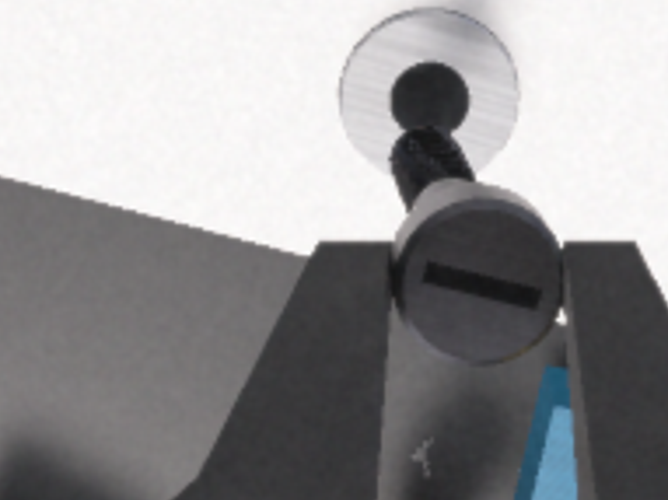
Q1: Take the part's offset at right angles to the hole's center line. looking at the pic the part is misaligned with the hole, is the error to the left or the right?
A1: to the left

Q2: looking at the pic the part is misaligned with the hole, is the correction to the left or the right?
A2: to the right

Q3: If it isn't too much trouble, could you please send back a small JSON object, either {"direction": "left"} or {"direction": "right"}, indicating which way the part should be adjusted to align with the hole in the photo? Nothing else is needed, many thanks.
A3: {"direction": "right"}

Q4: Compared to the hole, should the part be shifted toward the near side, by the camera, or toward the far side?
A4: Toward the near side, 3.7 mm.

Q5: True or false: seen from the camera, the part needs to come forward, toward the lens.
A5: True

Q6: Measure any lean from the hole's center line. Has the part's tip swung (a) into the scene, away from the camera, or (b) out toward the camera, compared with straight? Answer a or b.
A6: a

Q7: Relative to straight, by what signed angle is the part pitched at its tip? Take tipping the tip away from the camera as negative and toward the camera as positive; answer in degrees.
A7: -3.4°

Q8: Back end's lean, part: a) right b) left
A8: a

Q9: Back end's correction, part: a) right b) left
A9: b
